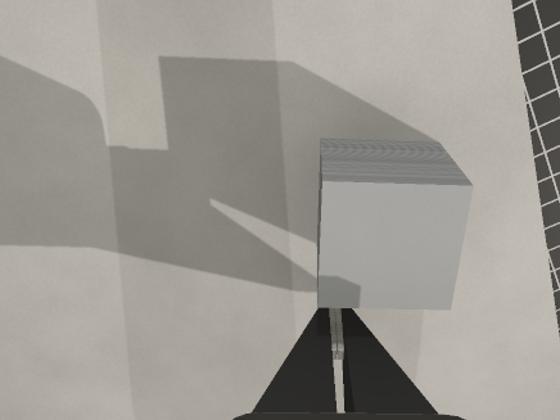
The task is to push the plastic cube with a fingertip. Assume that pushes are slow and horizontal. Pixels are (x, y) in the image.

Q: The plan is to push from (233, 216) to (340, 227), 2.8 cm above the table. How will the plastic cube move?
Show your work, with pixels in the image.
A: In the image, it goes mostly right.
The center of mass is at (382, 219). Projected to the push's height, it's at (386, 232).
The push's line passes through the center of mass.
Pushing right, through the center of mass, slides it with almost no turn.
Answer: It slides along with almost no turn.
